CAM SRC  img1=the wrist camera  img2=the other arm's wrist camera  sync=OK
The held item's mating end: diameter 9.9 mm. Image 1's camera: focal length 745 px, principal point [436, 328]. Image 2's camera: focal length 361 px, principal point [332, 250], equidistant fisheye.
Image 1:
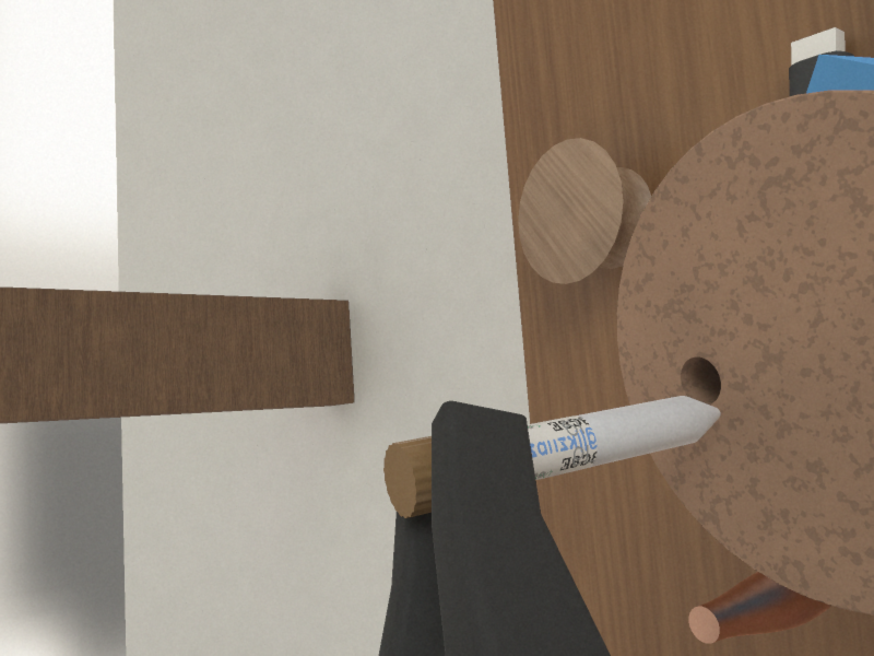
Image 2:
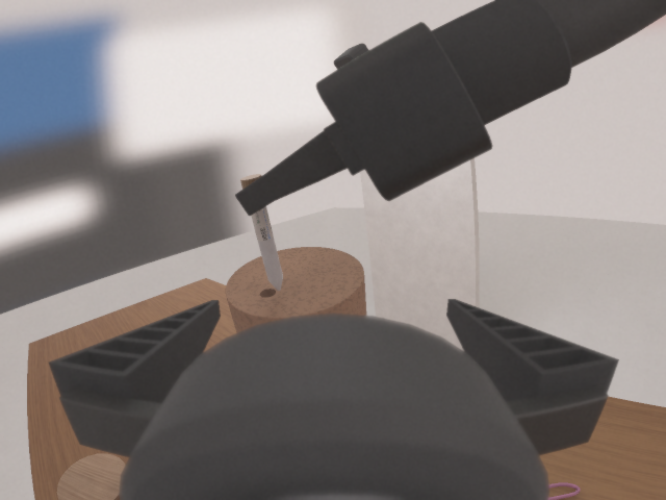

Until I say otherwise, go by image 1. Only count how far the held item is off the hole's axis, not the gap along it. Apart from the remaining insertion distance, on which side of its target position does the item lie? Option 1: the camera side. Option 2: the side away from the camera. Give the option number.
1
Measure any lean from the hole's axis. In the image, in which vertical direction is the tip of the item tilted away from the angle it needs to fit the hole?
Down
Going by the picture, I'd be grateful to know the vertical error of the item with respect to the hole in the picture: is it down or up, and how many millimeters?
Down, 7 mm
